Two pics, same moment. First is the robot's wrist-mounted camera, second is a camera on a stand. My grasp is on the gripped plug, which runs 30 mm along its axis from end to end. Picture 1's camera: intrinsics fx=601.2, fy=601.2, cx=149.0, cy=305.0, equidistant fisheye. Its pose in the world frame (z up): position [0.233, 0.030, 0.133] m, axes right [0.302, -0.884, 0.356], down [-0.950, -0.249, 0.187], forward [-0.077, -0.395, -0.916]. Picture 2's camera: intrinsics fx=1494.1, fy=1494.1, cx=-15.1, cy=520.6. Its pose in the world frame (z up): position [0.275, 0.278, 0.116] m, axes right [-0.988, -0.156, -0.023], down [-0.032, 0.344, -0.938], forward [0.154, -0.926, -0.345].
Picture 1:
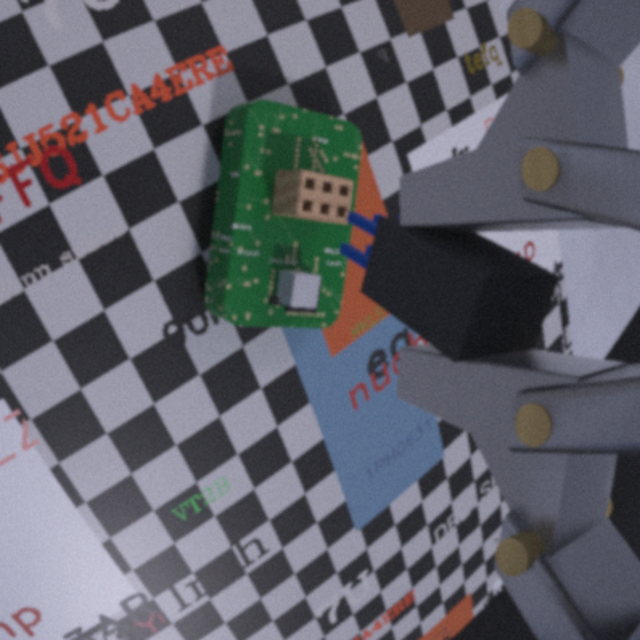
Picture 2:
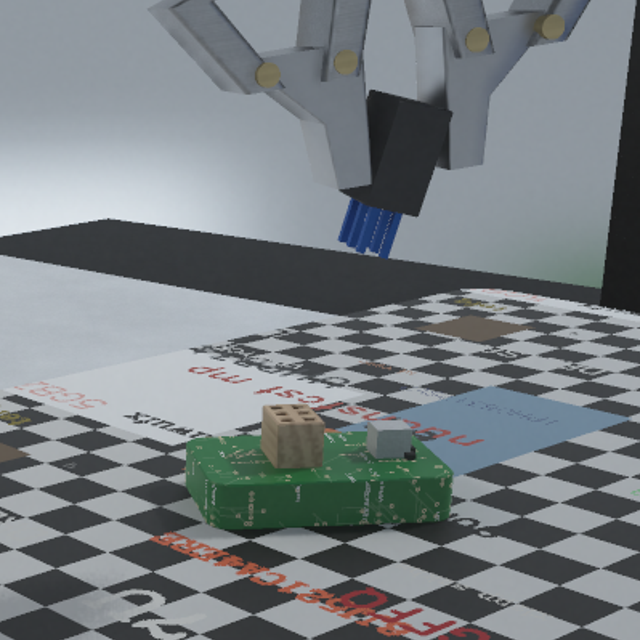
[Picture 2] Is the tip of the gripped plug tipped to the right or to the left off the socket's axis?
left
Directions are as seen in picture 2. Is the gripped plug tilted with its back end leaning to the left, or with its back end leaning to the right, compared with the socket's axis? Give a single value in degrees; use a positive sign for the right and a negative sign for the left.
14
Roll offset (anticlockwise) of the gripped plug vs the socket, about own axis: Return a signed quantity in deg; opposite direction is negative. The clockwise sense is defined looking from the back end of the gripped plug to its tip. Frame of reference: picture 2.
5
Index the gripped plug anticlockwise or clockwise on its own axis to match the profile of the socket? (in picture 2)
clockwise
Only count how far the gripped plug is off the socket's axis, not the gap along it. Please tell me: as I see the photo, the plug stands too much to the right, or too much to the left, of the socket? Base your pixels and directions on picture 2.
Too much to the right
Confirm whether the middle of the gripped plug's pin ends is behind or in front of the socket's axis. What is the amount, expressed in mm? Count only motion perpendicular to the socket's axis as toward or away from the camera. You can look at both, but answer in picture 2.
in front, 17.9 mm
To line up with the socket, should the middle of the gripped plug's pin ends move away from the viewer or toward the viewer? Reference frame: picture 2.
away
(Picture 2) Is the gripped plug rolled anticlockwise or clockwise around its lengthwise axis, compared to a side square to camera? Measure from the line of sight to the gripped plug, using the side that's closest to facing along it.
anticlockwise
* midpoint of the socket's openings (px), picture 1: [326, 197]
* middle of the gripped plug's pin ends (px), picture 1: [372, 233]
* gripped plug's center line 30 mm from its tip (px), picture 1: [511, 318]
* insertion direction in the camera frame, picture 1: [-0.36, -0.19, 0.92]
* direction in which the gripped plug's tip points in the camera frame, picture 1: [-0.29, -0.43, 0.86]
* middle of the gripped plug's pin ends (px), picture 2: [362, 249]
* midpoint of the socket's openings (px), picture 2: [293, 413]
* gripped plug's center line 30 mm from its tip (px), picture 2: [410, 100]
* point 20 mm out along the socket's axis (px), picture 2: [297, 325]
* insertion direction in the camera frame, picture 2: [0.02, 0.94, 0.34]
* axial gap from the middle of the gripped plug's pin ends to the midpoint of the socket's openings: 40.1 mm
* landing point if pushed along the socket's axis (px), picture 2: [350, 438]
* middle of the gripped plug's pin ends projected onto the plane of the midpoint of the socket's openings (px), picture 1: [246, 217]
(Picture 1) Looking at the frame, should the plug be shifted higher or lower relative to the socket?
Higher
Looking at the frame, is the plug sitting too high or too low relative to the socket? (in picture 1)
Too low
